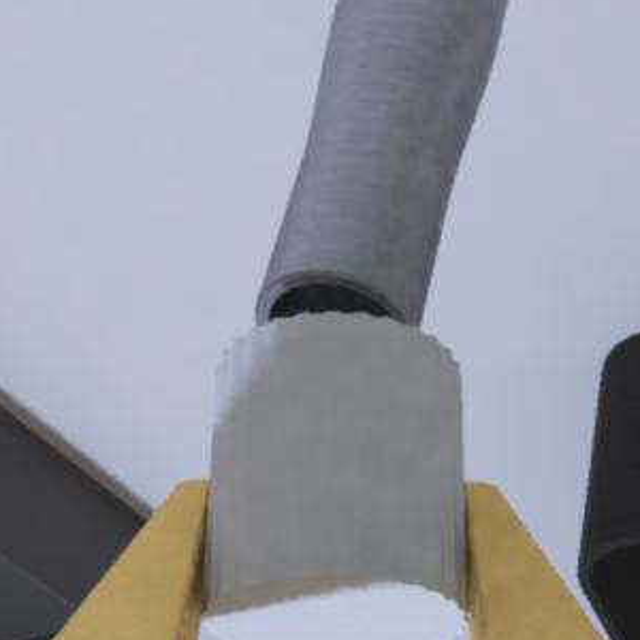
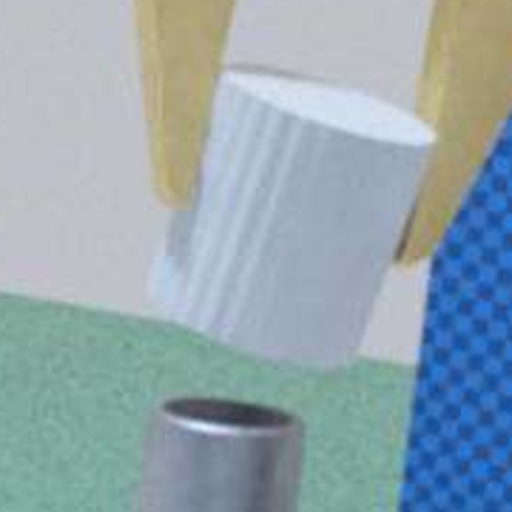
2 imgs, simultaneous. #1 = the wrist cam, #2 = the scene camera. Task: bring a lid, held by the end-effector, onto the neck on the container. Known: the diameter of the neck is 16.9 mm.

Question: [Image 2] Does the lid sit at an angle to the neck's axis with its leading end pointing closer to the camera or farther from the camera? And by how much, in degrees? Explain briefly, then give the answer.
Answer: If it were straight, the lid would be seen about 81° from end-on
It's seen about 74° from end-on
Its rear end leans 81 - 74 = 7° closer to the camera, so its leading end points farther from the camera
So: 7° farther
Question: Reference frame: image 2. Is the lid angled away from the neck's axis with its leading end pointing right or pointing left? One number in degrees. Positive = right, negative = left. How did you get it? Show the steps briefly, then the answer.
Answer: Leading end at (250, 320)
20 mm back along its center line: (312, 146)
If it were straight, that would be at (272, 134)
The difference has a component of 41.4 px right
At about 9.65 px/mm, that's 41.4 / 9.65 = 4.3 mm
Its rear end leans asin(4.3 / 20) = 12° that way, so its leading end points left
So: -12
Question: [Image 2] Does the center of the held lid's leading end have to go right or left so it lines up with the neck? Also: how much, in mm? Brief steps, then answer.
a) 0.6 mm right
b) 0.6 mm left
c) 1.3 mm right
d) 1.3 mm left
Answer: Leading end at (250, 320), neck at (227, 413)
Gap along the axis ≈ 9.3 mm
Pushed straight on, it lands at (241, 405)
Its miss has a component of 12.4 px right
Scale that way ≈ 9.45 px/mm
Offset = 12.4 / 9.45 = 1.3 mm
So: d
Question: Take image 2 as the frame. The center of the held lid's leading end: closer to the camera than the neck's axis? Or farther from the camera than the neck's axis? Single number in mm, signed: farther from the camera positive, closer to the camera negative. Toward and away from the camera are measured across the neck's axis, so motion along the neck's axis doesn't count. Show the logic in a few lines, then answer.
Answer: Image 2: leading end at (250, 320), neck at (227, 413)
Image 1: leading end at (339, 379), neck at (334, 332)
Let g be the gap along the axis, d the offset away from image 2's camera, and s the offset to the right in image 2
s ≈ 1.3 mm
In image 2 it looks 10.1 mm out along the axis: 0.98 g + 0.2 d = 10.1
In image 1 it looks 4.1 mm out along the axis: 0.76 g - 0.65 d + 0.04 s = 4.1
Solving: g = 9.3 mm, d = 4.7 mm
So: 4.7
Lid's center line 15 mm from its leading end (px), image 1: (336, 521)
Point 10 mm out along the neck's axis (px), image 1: (314, 407)
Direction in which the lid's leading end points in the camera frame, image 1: [0.00, -0.92, 0.39]
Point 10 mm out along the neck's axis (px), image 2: (238, 320)
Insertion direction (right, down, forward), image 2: [-0.09, 0.98, 0.19]
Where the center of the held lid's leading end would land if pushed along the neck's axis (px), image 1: (357, 308)
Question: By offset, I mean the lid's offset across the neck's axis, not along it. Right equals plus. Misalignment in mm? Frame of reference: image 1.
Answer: 1.6 mm
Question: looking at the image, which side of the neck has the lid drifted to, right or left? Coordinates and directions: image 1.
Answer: right
